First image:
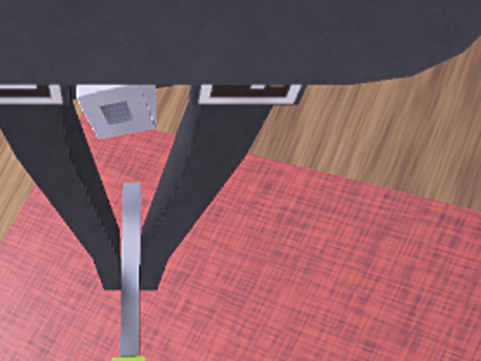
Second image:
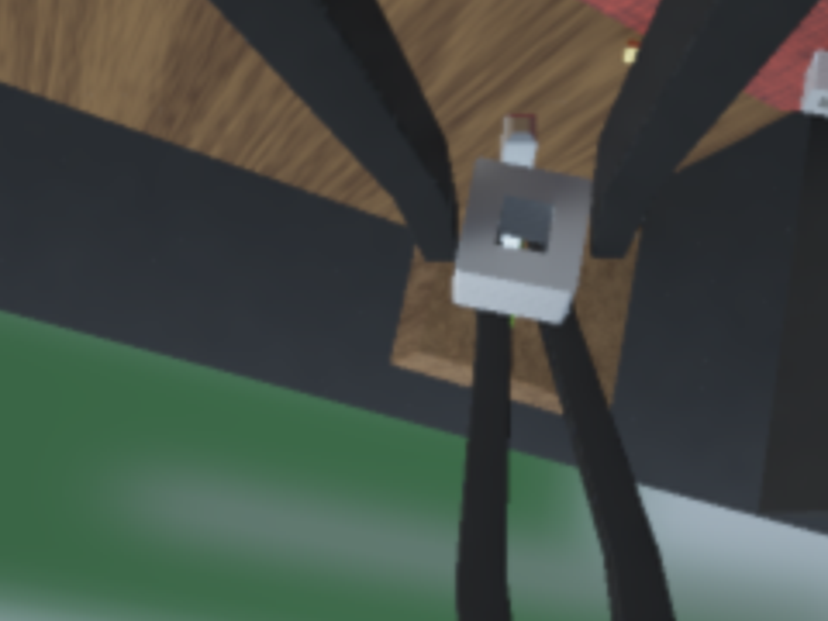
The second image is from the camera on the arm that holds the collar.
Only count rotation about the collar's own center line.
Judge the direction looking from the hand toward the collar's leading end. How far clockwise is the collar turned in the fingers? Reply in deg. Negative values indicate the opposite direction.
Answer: 11
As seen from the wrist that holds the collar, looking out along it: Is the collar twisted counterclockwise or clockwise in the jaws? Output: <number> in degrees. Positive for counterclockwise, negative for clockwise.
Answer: -11
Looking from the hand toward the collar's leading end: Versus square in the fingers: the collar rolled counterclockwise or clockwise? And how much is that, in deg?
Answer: Clockwise, 11°
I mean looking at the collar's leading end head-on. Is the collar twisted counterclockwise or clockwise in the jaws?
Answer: Counterclockwise
